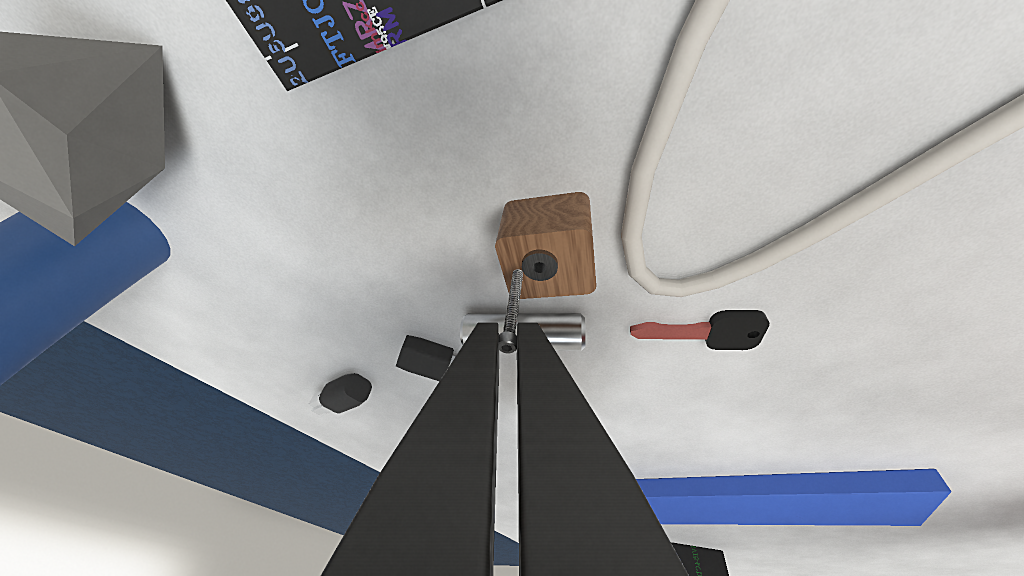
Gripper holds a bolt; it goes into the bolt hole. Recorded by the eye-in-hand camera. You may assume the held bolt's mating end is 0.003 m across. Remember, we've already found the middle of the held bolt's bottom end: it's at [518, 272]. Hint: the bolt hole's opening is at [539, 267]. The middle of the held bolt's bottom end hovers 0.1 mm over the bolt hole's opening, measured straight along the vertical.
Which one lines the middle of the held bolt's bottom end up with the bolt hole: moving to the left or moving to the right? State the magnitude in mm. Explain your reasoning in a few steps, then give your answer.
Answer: Tip at [518, 272], bolt hole at [539, 267]
Gap along the axis ≈ 0.1 mm
Pushed straight in, it lands at [518, 272]
Its miss has a component of 20.8 px to the left
Scale that way ≈ 3.61 px/mm
Offset = 20.8 / 3.61 = 5.8 mm
So: 5.8 mm right
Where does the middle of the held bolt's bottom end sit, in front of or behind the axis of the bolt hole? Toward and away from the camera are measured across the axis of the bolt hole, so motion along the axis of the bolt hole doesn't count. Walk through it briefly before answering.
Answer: Tip at [518, 272], bolt hole at [539, 267]
Gap along the axis ≈ 0.1 mm
Pushed straight in, it lands at [518, 272]
Its miss has a component of 7.3 px away from the viewer
Scale that way ≈ 2.72 px/mm
Offset = 7.3 / 2.72 = 2.7 mm
So: behind
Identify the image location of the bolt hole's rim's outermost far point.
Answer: [538, 272]
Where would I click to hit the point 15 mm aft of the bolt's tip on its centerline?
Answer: [512, 312]
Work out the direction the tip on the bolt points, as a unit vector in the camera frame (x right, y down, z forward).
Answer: [0.11, -0.69, 0.72]
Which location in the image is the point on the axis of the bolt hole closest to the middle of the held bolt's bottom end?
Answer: [539, 267]
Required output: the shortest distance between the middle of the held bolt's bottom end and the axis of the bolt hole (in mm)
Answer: 6.4
